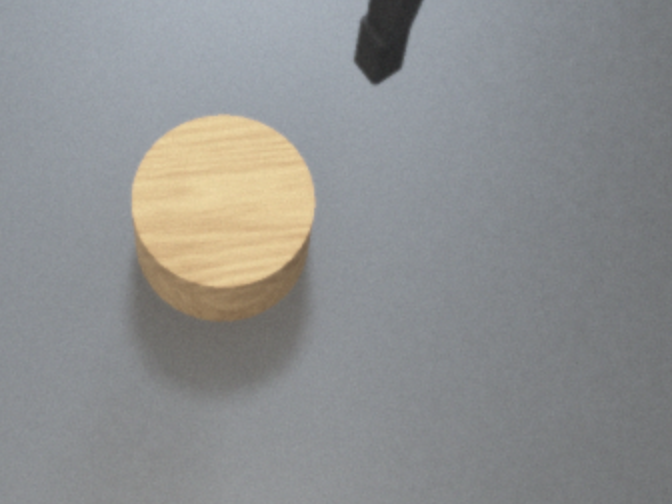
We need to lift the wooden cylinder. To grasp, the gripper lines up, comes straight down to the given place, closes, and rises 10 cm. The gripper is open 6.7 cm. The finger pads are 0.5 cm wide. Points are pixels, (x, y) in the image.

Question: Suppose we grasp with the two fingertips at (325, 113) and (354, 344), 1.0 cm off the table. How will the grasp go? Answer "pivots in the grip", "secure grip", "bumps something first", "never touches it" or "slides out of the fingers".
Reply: never touches it
